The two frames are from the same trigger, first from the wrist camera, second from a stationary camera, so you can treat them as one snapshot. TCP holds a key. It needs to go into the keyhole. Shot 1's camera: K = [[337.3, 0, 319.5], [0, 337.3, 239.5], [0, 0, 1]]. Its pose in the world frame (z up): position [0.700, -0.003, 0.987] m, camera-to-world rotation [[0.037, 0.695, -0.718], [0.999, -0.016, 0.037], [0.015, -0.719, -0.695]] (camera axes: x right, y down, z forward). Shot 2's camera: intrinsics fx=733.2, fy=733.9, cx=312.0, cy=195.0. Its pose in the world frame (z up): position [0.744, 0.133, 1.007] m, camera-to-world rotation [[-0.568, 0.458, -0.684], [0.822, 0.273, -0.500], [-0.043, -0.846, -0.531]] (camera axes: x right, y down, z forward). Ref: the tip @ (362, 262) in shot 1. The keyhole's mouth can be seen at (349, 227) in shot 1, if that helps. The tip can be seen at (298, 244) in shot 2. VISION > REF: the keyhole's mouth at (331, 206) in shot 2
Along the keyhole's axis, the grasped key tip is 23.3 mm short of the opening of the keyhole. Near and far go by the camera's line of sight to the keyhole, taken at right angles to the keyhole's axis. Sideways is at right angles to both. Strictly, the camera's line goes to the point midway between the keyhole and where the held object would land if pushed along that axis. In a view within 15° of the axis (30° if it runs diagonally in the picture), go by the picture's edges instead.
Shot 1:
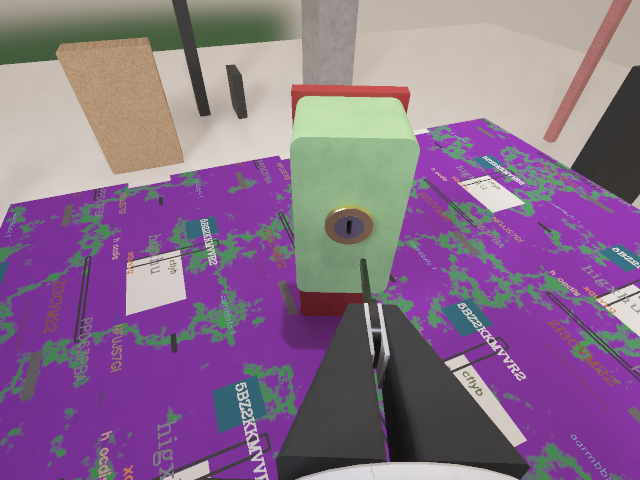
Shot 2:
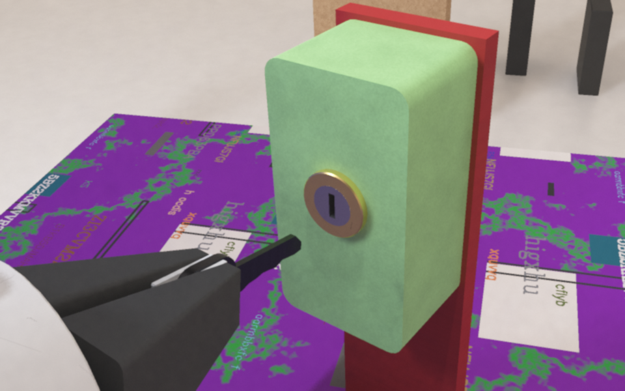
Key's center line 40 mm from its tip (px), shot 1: (371, 334)
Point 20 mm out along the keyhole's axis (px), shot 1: (351, 257)
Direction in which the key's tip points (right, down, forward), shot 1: [0.02, -0.57, 0.82]
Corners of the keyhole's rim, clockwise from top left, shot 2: (328, 193), (334, 195), (335, 218), (329, 216)
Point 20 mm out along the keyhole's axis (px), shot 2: (294, 235)
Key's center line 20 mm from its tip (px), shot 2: (254, 268)
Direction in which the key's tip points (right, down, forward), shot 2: [0.62, -0.29, 0.73]
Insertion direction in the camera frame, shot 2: [0.61, -0.44, 0.66]
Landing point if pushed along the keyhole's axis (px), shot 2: (343, 209)
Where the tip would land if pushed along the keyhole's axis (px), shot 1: (358, 227)
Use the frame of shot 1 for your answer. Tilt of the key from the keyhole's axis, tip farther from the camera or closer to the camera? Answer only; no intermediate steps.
Farther
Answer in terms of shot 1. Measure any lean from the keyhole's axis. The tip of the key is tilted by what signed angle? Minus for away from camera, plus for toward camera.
-9°
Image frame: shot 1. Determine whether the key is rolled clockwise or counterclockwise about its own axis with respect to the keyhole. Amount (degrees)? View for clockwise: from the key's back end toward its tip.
0°
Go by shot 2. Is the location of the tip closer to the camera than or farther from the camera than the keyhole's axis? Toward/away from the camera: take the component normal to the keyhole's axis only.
Closer
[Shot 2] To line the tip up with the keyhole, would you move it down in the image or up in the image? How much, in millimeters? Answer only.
Up, 3 mm
